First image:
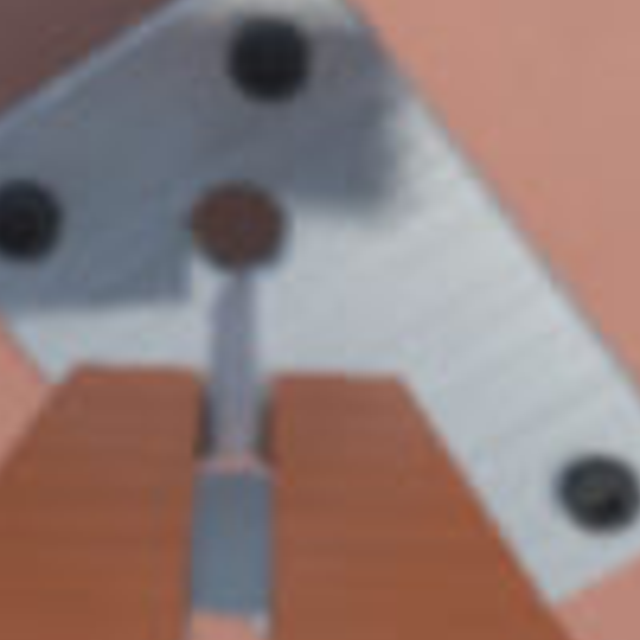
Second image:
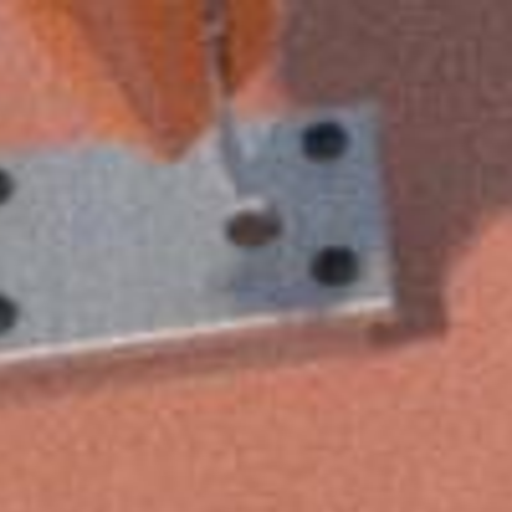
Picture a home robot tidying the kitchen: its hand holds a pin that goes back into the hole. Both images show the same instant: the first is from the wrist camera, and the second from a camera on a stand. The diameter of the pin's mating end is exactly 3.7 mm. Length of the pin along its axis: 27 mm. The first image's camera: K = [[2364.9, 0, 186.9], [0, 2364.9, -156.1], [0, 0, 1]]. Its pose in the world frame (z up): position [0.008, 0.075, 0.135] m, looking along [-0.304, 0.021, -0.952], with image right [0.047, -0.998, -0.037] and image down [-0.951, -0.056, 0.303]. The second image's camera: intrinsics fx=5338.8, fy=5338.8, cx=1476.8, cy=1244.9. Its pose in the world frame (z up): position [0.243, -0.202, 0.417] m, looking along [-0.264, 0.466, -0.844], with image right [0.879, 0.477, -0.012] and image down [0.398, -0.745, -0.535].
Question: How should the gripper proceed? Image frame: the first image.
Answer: It's lined up and straight, so guide it straight in.
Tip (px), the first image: (242, 267)
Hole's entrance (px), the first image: (235, 233)
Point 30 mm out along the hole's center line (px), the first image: (224, 528)
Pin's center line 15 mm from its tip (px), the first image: (236, 405)
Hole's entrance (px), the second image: (252, 223)
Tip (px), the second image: (239, 203)
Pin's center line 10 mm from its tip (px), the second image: (218, 134)
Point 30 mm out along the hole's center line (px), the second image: (190, 11)
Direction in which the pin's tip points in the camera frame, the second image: [0.01, 0.54, 0.84]
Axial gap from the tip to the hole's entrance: 3.0 mm
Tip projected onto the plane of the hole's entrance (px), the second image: (245, 224)
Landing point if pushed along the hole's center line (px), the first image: (242, 243)
